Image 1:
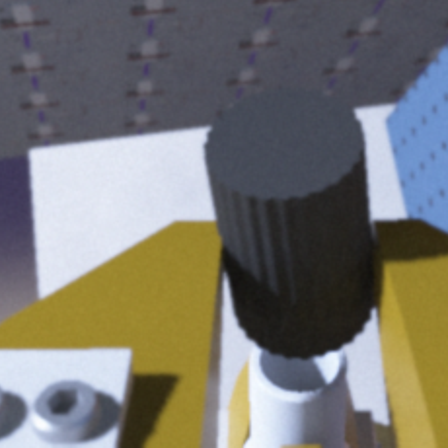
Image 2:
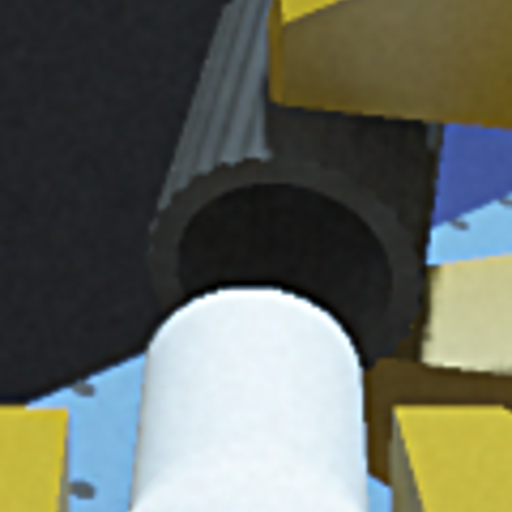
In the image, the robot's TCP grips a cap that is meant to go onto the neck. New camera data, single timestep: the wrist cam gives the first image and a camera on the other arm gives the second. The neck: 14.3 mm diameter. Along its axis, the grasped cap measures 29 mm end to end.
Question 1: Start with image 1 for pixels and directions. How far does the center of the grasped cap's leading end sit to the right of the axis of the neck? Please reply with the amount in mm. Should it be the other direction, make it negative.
+0.6
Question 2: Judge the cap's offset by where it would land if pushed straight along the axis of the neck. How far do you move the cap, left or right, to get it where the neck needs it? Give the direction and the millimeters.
0.6 mm left
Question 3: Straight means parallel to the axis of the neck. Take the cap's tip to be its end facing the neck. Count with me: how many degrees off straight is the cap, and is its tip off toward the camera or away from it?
8 degrees, away from the camera.
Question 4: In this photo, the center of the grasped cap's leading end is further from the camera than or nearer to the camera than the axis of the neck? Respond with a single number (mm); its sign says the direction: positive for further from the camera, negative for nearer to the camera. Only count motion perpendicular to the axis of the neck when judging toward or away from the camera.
-2.1
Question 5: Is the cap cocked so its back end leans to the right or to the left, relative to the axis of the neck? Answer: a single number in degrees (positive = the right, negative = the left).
-6
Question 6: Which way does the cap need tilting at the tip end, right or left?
Left
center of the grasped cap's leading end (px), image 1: (303, 296)
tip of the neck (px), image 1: (298, 360)
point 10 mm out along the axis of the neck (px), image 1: (299, 308)
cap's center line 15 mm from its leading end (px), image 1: (294, 220)
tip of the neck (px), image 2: (251, 381)
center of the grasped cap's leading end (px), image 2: (283, 273)
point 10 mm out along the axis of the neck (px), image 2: (253, 297)
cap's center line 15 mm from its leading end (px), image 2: (310, 155)
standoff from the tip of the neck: 14.1 mm
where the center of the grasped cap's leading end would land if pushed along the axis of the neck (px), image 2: (283, 389)
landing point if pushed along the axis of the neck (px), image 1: (302, 371)
